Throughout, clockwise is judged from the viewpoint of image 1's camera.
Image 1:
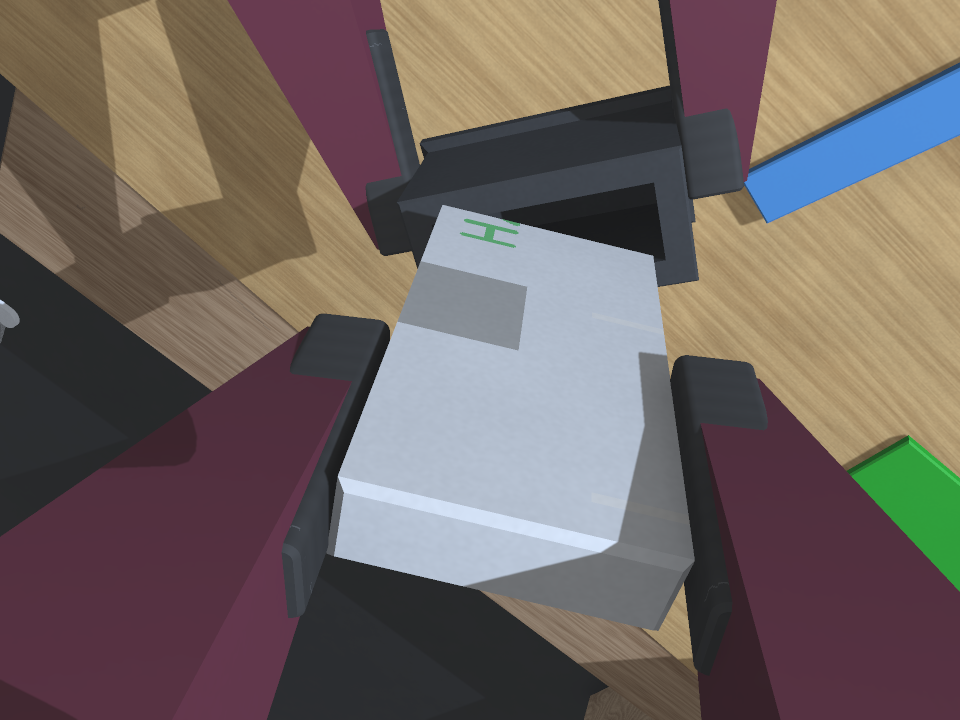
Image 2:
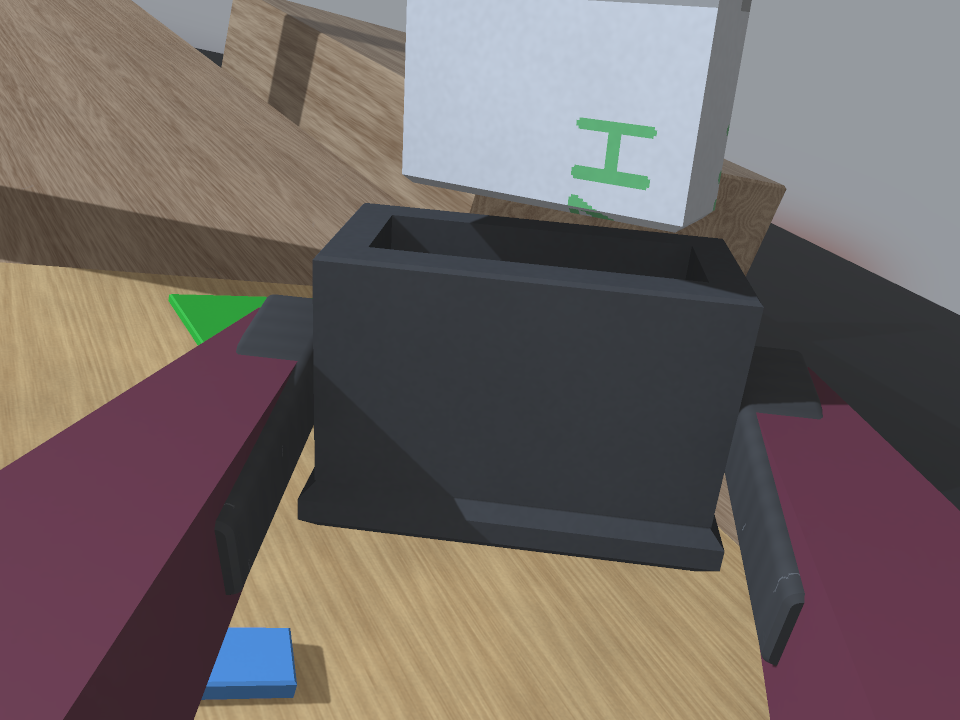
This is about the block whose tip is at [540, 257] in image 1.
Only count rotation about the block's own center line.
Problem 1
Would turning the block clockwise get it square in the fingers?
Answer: No
